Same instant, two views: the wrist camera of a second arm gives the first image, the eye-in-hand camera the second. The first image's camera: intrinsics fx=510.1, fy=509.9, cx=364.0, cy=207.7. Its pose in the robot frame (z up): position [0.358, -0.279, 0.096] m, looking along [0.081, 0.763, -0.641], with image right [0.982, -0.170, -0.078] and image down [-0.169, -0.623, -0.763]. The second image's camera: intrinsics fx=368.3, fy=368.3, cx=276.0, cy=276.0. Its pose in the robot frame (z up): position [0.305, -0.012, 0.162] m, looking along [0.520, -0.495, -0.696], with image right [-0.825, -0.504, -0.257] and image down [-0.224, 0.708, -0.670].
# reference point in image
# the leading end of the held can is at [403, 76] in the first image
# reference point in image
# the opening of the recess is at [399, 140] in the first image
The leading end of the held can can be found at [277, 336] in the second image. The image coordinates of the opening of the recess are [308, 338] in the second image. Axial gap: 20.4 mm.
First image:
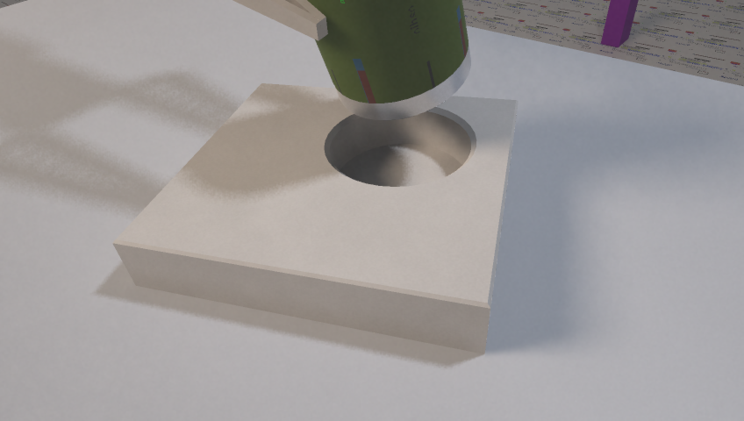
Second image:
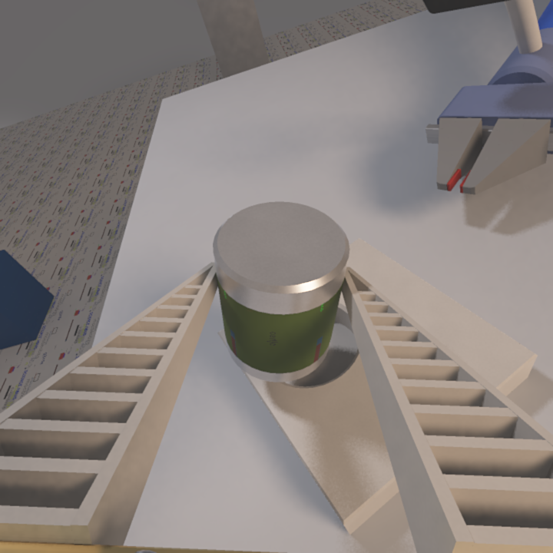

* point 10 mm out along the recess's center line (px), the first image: [398, 119]
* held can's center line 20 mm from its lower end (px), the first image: [391, 35]
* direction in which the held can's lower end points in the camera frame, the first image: [0.28, 0.61, 0.74]
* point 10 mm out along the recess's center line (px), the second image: [304, 328]
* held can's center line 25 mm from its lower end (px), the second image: [279, 307]
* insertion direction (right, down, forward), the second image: [0.26, 0.67, 0.70]
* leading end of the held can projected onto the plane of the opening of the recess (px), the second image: [286, 356]
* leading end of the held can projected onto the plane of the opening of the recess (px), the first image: [404, 120]

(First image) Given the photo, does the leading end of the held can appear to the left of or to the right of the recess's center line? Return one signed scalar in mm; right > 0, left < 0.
2.7

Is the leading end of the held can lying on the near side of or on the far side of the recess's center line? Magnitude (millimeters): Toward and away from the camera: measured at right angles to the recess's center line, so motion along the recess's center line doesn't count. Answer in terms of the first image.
16.2 mm to the far side

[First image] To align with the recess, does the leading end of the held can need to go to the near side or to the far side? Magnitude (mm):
16.2 mm to the near side

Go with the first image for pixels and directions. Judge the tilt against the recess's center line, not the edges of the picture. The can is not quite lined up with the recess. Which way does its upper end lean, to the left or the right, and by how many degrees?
To the left, 12°

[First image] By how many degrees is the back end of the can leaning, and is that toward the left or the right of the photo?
12°, toward the left.

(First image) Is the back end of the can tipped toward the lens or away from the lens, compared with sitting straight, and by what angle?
Toward the lens, 11°

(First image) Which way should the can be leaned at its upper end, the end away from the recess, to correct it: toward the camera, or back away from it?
Back away from it

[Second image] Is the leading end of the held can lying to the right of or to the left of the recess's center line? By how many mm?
15.3 mm left
